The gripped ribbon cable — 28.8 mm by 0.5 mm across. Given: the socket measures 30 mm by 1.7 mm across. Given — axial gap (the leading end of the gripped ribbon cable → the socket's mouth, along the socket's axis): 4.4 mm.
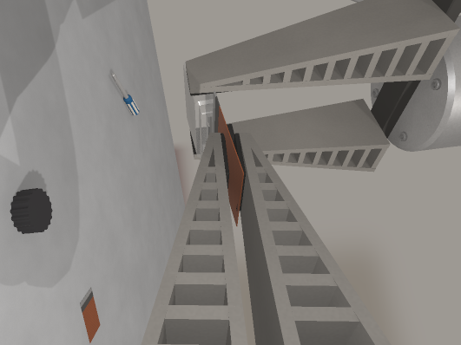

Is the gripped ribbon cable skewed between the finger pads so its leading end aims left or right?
Left
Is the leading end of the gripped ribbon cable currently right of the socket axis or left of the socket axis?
Right
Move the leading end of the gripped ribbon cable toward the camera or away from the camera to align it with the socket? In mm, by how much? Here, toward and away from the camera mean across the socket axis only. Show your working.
Leading end at [213, 119], socket at [210, 140]
Gap along the axis ≈ 4.4 mm
Pushed straight in, it lands at [210, 112]
Its miss has a component of 26.3 px toward the camera
Scale that way ≈ 1.5 px/mm
Offset = 26.3 / 1.5 = 17.5 mm
Answer: Away, 17.5 mm
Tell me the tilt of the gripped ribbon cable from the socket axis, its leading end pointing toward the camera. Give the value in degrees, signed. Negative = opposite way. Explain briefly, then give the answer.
If it were straight, the gripped ribbon cable would be seen about 47° from end-on
It's seen about 40° from end-on
Its back end leans 47 - 40 = 7° toward the camera, so its leading end points away from the camera
Answer: -7
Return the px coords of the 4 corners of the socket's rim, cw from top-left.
[208, 117], [212, 117], [211, 159], [208, 160]
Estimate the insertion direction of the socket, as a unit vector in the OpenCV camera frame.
[-0.18, -0.78, 0.60]
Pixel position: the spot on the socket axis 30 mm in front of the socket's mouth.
[226, 192]
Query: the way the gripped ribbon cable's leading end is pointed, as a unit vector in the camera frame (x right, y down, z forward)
[-0.14, -0.72, 0.68]
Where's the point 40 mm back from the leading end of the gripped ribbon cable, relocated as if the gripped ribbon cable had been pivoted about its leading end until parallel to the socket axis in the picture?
[239, 197]
